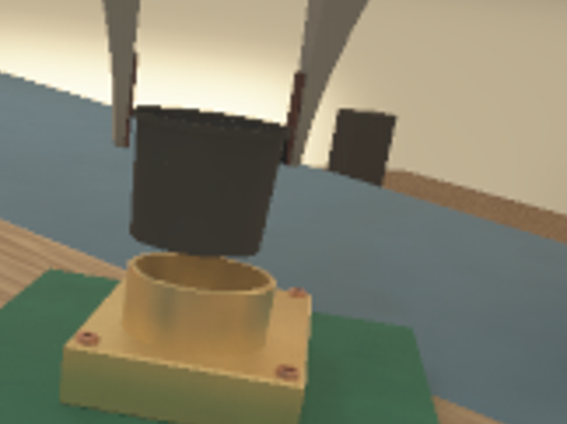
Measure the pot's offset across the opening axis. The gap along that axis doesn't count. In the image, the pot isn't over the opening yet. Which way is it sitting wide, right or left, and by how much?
Left, 3.4 mm
